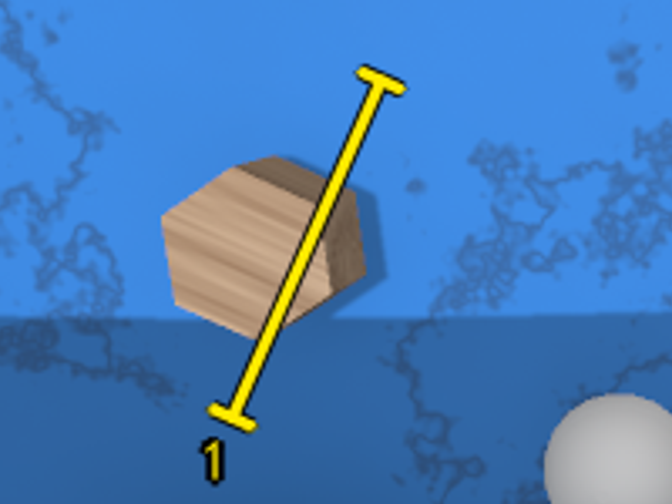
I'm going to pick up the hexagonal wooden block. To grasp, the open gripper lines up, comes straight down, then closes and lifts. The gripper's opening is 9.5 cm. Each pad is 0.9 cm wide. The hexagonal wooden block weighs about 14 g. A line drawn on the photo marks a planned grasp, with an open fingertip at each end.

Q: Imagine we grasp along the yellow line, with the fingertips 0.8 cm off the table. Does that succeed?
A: Yes
